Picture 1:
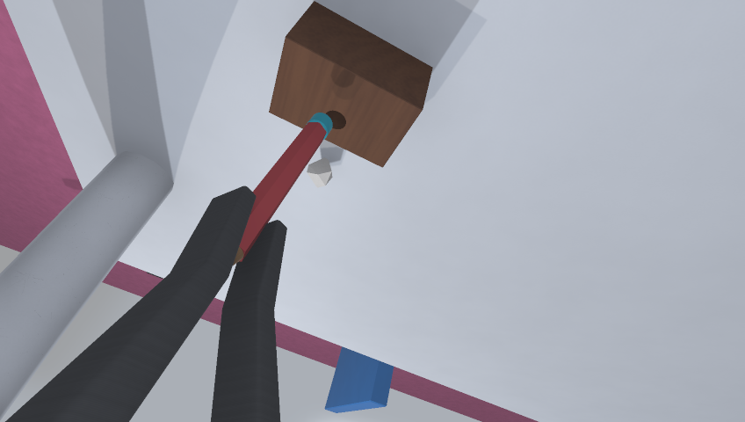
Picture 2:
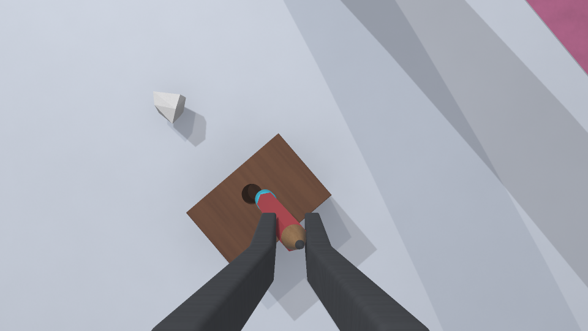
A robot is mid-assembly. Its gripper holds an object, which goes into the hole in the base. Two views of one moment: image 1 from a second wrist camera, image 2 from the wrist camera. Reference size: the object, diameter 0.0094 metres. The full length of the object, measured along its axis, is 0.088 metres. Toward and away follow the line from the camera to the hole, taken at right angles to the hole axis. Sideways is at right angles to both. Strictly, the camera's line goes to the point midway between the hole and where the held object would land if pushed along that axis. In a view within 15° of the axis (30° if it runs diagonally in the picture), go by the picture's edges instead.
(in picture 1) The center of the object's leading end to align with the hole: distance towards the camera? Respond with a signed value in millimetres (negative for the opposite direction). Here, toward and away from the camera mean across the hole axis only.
-5.6
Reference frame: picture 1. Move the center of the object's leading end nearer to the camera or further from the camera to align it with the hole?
further
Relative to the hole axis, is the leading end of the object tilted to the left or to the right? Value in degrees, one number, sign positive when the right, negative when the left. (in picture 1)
+5
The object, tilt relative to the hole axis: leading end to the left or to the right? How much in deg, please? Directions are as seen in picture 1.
5 degrees right
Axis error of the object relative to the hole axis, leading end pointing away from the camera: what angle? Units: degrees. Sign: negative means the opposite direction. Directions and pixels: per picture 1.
+10
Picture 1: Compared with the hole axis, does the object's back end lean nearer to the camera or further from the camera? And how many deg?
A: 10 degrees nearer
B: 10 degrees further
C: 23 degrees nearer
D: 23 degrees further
A
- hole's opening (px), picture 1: [335, 120]
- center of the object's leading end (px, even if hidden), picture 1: [322, 122]
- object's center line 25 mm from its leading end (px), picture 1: [301, 151]
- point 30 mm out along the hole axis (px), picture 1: [313, 165]
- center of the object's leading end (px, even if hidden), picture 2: [264, 198]
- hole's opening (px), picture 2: [252, 194]
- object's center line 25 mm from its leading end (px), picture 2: [271, 208]
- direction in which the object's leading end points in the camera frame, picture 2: [-0.18, -0.08, 0.98]
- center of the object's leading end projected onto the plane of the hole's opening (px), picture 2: [265, 197]
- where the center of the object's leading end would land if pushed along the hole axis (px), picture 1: [330, 106]
